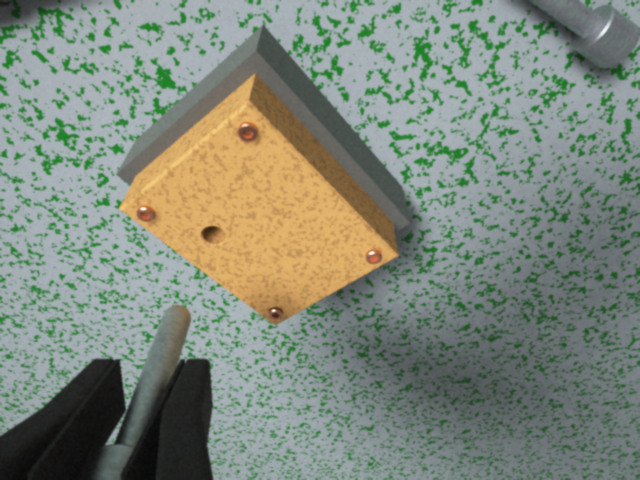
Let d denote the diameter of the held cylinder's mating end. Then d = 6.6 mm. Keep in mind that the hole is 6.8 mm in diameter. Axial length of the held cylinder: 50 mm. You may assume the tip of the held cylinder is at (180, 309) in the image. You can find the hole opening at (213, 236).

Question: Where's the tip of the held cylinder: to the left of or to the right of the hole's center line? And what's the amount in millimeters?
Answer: 3.4 mm left
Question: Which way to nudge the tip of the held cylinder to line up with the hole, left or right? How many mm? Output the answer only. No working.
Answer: 3.4 mm right
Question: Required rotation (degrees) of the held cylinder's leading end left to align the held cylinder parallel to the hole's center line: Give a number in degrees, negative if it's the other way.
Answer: 2.4
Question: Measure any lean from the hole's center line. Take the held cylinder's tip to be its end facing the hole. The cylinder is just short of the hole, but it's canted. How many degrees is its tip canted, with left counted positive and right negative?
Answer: -2.4°
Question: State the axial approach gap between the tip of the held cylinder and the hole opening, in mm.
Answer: 30.7
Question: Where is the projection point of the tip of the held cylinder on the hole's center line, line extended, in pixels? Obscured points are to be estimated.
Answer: (193, 316)
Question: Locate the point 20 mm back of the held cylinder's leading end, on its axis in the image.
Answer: (156, 378)
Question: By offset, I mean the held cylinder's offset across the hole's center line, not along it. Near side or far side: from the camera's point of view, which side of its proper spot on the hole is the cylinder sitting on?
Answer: Near side
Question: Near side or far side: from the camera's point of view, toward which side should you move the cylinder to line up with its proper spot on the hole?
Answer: Far side
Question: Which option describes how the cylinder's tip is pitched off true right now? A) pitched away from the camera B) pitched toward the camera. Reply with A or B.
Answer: A
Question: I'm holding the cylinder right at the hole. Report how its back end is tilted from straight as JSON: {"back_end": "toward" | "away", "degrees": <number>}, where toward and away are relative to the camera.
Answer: {"back_end": "toward", "degrees": 2.0}
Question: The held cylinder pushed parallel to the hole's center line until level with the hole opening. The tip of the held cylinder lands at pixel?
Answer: (203, 229)
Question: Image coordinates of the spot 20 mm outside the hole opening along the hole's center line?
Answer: (201, 285)
